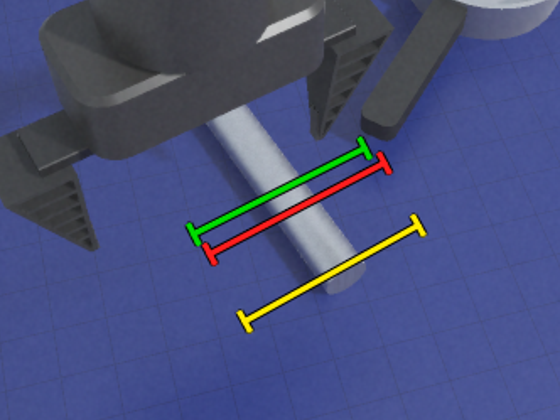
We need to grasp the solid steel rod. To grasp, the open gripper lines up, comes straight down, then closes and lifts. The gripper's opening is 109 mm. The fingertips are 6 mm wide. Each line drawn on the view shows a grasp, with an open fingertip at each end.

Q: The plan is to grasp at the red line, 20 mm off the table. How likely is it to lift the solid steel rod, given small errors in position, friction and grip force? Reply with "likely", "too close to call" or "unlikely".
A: unlikely
